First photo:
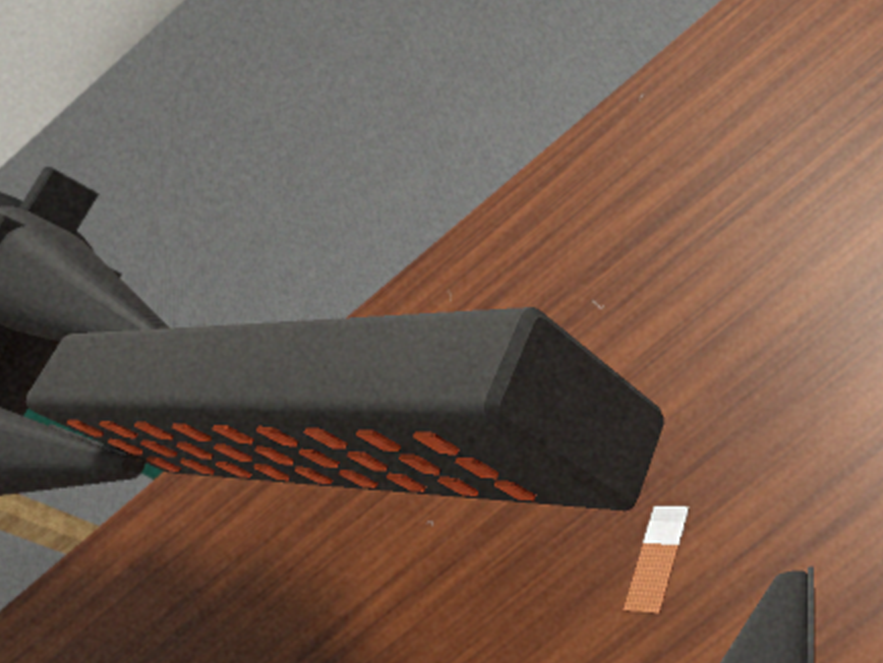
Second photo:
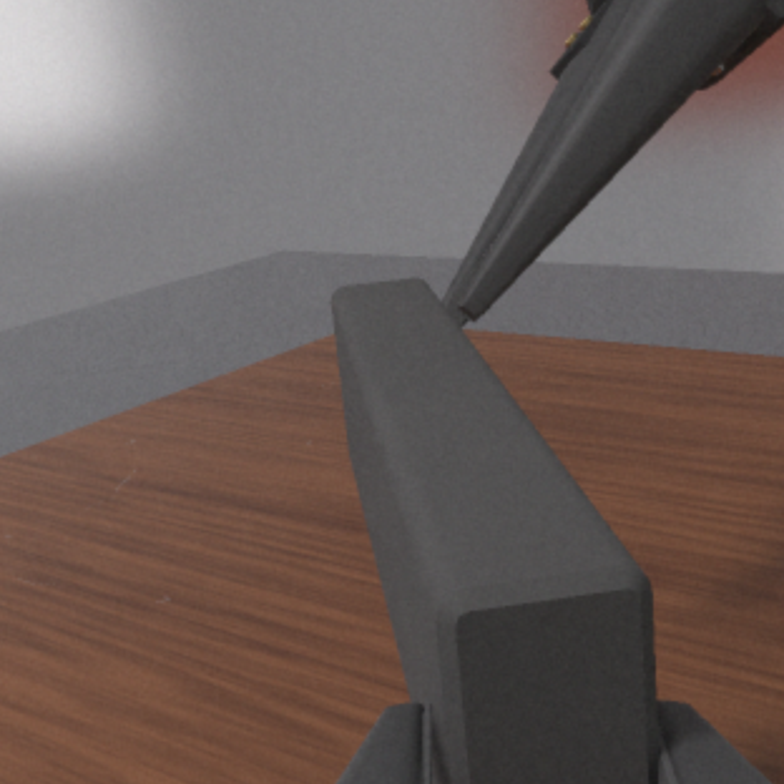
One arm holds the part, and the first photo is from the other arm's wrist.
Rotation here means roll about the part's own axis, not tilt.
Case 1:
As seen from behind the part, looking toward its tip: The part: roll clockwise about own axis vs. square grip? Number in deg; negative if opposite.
-4
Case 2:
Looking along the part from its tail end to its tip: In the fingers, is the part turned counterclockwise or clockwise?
counterclockwise
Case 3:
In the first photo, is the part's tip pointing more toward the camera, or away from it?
toward
